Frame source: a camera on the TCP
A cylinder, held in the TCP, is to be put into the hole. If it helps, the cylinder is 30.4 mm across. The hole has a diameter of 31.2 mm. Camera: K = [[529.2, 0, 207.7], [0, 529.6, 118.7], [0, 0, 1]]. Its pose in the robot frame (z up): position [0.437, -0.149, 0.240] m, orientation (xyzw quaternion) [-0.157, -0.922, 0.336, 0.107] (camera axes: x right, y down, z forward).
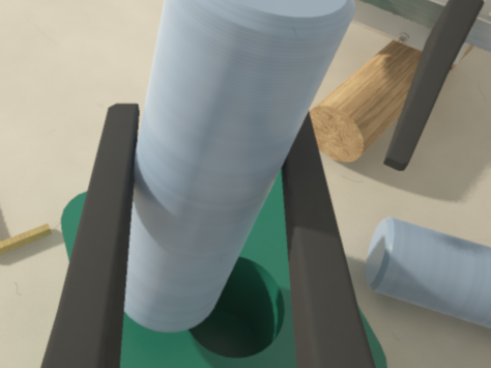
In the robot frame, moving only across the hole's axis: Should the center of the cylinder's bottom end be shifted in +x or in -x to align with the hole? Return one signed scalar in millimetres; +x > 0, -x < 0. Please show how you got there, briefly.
Move right ≈ 20.4 mm, along [-0.85, 0.53, 0.00]
Move away from the camera ≈ 2.3 mm, along [-0.53, -0.85, 0.00]
x: 20.4 × -0.85 + 2.3 × -0.53 = -18.6 mm
Final answer: -18.6
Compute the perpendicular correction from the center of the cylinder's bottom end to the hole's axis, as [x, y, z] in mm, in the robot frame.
[-18.6, 8.8, 0.0]
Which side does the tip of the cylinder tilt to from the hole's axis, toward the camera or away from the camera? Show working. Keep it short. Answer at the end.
If it were straight, the cylinder would be seen about 24° from end-on
It's seen about 30° from end-on
Its top leans 30 - 24 = 6° away from the camera, so its tip points toward the camera
Final answer: toward
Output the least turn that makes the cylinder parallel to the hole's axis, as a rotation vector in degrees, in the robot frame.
[-2, 9, 0]
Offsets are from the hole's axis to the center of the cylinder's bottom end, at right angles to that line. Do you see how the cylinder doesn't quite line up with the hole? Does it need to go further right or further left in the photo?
It needs to go further right.
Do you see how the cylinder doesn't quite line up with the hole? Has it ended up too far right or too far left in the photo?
It's ended up too far left.
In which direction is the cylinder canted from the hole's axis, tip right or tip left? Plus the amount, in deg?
left, 6°
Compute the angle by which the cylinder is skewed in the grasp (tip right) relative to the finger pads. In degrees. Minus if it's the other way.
-13
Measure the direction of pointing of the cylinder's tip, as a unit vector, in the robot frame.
[0.15, 0.04, -0.99]
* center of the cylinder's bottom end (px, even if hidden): (165, 282)
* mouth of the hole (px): (233, 303)
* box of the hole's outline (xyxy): [181, 255, 284, 358]
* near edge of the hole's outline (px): (225, 356)
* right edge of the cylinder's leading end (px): (210, 295)
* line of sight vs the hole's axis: 23°
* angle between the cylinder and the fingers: 99°
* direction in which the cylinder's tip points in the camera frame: [-0.22, 0.71, 0.67]
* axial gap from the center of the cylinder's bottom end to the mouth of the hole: 9.6 mm
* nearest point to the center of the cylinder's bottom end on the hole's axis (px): (237, 290)
